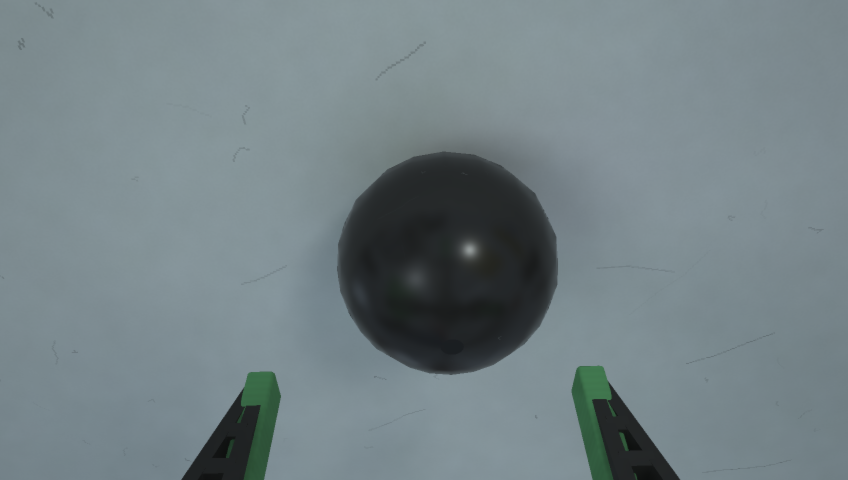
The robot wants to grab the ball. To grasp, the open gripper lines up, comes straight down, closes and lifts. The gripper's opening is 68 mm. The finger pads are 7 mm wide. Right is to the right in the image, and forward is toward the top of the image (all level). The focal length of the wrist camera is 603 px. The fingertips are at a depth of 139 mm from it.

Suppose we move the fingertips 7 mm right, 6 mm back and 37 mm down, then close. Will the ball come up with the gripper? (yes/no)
yes
